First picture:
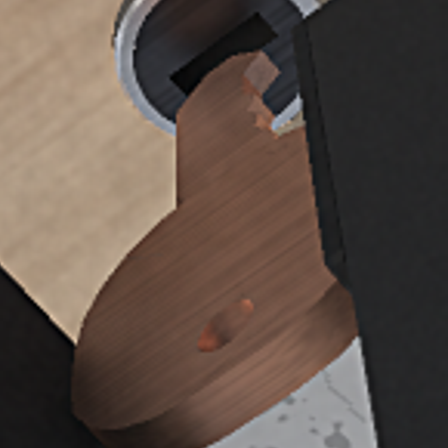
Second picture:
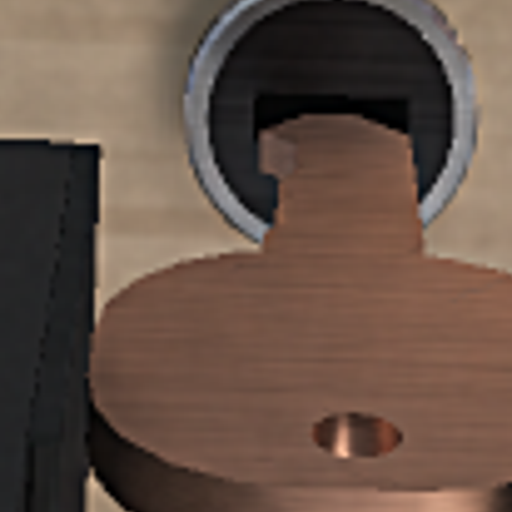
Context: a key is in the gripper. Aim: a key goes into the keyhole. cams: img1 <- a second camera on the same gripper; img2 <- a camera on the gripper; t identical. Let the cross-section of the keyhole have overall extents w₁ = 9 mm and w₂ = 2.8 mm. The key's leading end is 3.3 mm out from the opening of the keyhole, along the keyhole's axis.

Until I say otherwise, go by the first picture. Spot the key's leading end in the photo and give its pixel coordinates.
(228, 75)
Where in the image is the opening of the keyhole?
(223, 56)
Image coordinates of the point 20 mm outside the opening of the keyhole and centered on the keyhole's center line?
(249, 192)
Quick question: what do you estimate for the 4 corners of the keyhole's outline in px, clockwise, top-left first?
(168, 76), (257, 11), (278, 35), (189, 99)
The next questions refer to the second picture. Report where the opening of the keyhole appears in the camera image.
(331, 119)
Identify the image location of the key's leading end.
(331, 133)
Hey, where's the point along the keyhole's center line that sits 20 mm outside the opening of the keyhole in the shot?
(344, 218)
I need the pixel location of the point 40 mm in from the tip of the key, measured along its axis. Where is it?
(355, 482)
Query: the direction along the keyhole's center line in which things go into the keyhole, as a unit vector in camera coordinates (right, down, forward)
[-0.04, -0.05, 1.00]
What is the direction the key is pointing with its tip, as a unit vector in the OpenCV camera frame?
[-0.04, -0.17, 0.98]
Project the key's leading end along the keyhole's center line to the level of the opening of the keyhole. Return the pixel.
(329, 118)
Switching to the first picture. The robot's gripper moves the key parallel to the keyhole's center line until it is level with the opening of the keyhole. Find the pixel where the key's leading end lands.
(224, 55)
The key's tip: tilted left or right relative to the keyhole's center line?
right
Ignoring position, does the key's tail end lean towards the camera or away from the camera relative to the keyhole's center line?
towards
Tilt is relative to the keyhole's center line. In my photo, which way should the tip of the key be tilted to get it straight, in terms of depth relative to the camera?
Toward the camera
